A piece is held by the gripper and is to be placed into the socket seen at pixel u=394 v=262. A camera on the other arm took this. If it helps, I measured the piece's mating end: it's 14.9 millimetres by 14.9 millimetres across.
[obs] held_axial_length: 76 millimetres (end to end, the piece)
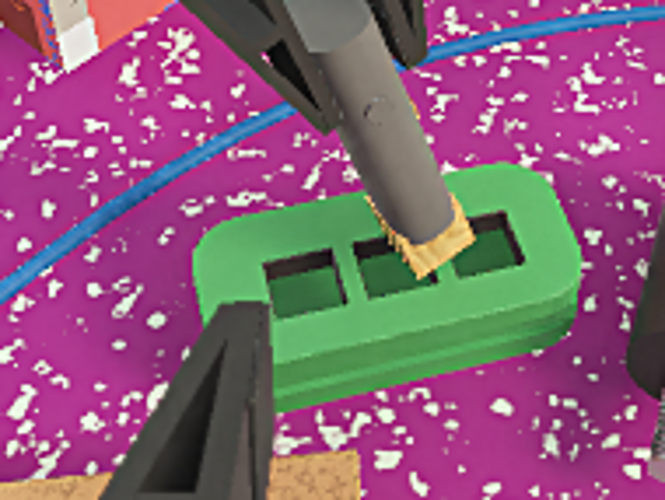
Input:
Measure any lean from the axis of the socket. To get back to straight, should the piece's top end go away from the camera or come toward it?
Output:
Away
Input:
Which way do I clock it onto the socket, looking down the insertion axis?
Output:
Clockwise
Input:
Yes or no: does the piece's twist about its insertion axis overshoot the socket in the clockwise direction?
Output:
No
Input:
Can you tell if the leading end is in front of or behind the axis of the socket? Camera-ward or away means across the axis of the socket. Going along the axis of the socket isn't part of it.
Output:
Behind
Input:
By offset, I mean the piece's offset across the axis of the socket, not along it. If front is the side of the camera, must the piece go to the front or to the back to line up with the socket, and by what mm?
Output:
To the front, 3.7 mm.
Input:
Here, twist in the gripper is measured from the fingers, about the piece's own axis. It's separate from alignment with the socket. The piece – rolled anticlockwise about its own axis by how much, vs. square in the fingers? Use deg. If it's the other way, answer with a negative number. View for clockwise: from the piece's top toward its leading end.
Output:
-6
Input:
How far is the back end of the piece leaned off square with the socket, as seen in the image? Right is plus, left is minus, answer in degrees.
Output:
-15°
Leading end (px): (430, 239)
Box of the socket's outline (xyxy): [353, 229, 437, 297]
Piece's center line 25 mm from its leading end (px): (399, 174)
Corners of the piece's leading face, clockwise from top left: (388, 237), (439, 201), (473, 241), (420, 278)
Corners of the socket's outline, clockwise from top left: (353, 243), (418, 229), (437, 282), (369, 297)
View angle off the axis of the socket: 37°
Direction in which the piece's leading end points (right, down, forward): [0.25, 0.66, 0.71]
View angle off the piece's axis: 36°
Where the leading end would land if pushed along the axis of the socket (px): (430, 249)
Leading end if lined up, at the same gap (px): (394, 252)
